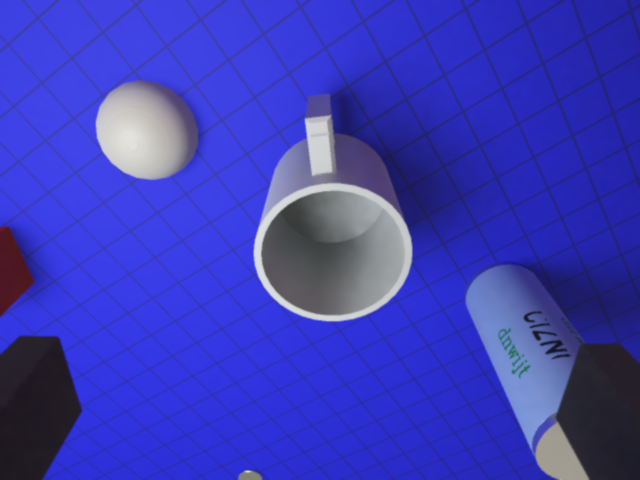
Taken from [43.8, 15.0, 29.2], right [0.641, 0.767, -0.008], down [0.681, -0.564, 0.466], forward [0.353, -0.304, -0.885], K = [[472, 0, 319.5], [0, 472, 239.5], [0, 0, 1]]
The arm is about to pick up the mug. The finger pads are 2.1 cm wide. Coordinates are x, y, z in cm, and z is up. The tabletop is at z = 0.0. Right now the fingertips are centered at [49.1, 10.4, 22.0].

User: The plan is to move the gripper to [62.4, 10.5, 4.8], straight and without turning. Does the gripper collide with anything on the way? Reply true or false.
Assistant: true
